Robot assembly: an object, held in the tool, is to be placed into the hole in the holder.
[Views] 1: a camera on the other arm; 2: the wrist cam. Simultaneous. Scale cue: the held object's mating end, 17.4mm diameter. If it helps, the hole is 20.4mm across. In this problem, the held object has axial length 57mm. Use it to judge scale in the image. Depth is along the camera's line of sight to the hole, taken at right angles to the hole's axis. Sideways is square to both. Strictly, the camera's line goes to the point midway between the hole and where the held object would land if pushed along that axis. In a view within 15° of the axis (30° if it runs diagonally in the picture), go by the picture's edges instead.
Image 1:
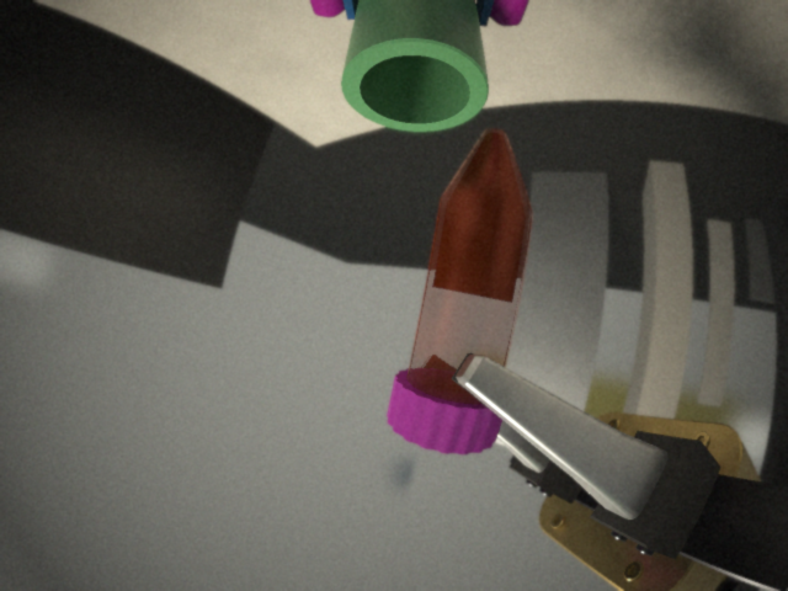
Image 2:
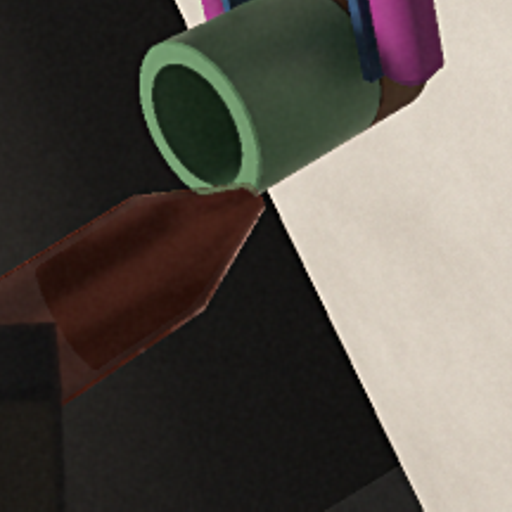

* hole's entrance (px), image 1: [414, 93]
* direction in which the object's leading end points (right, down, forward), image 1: [0.18, -0.98, -0.05]
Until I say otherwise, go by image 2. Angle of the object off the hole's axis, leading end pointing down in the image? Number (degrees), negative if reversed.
-2.1
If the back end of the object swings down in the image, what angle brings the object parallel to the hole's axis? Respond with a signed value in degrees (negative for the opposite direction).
-2.1
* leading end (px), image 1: [495, 133]
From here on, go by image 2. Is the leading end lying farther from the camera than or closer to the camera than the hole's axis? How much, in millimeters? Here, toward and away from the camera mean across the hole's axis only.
closer, 10.6 mm
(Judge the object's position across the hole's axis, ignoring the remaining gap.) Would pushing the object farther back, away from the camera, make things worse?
No
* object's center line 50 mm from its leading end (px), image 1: [451, 390]
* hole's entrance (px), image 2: [194, 124]
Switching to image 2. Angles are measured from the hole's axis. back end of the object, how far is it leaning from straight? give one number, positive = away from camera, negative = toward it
+9.4°
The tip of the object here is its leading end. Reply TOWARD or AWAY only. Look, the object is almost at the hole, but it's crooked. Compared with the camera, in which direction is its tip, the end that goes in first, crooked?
TOWARD
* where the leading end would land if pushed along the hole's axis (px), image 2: [275, 183]
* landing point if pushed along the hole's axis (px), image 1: [493, 116]
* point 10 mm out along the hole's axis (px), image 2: [145, 151]
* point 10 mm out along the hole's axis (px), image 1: [412, 136]
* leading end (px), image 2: [254, 196]
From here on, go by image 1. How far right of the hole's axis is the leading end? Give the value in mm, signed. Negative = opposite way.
15.0
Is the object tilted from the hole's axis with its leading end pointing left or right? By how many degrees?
right, 7.7°
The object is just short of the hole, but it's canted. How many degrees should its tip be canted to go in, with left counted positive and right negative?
+7.7°
